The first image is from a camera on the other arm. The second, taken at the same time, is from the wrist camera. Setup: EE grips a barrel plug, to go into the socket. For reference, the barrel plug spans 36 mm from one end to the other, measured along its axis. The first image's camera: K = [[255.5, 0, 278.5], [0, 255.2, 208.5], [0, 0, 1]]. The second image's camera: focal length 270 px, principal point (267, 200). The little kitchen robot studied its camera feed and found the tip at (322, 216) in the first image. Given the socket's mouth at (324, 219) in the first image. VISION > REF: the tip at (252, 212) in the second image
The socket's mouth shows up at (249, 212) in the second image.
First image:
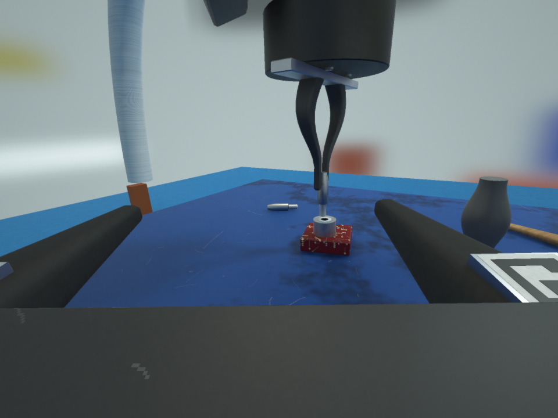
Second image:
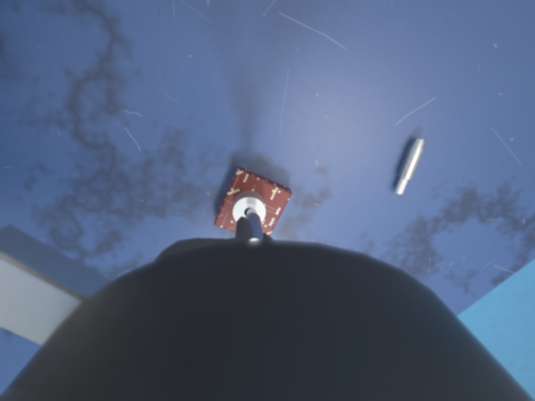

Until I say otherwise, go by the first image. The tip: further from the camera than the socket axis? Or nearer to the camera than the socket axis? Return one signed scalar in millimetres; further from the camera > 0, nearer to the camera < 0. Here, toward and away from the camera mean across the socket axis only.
1.1
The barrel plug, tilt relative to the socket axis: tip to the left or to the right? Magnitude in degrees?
0 degrees
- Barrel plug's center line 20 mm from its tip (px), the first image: (322, 192)
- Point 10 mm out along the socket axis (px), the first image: (324, 207)
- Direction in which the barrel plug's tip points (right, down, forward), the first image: [0.05, 0.95, 0.31]
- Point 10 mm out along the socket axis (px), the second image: (249, 219)
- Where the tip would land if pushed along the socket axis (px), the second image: (251, 210)
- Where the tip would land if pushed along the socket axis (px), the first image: (322, 218)
